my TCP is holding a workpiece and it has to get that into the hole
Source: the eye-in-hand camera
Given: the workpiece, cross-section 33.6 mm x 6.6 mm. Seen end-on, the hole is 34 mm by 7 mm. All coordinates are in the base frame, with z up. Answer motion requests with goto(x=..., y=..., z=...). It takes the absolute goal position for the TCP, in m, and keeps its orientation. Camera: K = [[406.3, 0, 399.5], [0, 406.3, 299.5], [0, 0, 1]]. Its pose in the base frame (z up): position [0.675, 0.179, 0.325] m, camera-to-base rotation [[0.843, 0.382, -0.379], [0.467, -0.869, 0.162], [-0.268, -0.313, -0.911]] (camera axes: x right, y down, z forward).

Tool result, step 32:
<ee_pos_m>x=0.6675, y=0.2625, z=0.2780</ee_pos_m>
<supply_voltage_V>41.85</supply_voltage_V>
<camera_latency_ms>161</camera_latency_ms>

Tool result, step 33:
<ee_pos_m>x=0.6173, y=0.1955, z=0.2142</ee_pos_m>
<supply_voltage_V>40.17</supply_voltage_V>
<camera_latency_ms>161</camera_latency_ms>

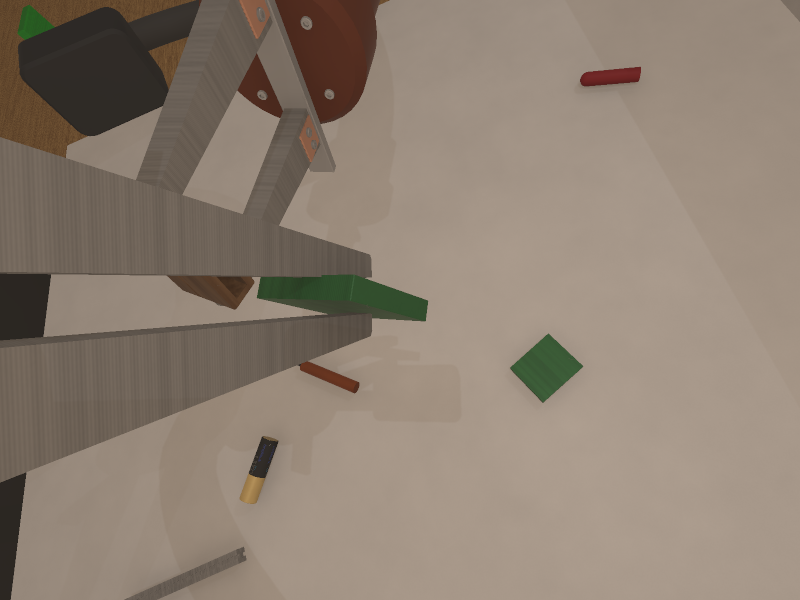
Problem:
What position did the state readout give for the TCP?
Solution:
x=0.6173, y=0.1955, z=0.2142
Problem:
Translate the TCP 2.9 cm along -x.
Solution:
goto(x=0.5883, y=0.1955, z=0.2142)
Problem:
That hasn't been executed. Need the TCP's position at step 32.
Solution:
x=0.6675, y=0.2625, z=0.2780
